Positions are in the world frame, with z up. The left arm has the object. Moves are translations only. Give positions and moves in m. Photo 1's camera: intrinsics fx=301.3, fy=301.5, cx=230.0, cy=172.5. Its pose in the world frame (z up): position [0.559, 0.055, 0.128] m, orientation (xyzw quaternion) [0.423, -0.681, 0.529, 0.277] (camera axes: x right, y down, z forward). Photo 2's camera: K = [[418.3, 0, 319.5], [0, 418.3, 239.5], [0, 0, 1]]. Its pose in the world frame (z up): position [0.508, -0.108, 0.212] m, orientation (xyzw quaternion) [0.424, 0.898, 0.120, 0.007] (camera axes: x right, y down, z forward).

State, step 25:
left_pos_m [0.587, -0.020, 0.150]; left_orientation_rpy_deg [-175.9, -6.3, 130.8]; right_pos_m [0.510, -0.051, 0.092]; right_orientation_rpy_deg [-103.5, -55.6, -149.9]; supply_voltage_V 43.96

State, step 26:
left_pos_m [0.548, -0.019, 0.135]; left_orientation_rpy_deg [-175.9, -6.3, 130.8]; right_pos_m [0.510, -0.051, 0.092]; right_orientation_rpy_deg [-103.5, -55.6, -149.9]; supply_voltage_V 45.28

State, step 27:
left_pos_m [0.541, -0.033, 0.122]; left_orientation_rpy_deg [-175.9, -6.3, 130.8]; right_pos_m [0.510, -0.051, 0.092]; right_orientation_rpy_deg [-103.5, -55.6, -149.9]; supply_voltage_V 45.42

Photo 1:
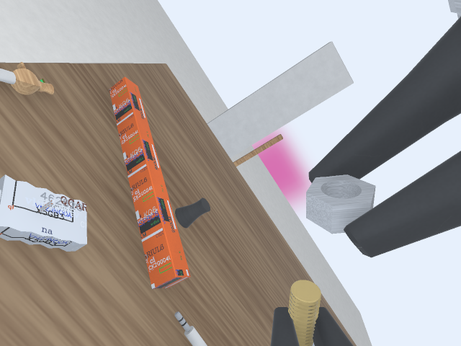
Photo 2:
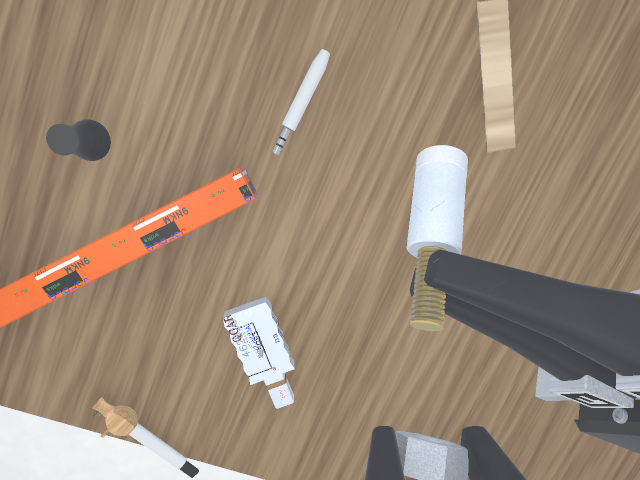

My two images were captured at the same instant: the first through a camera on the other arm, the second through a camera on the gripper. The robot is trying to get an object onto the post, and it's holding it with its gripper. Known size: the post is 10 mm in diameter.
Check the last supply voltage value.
45.42 V
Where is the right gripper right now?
[0.510, -0.051, 0.092]
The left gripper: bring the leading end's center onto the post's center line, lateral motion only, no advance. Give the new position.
[0.545, -0.033, 0.117]
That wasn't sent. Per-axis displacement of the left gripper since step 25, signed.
[-0.046, -0.013, -0.028]
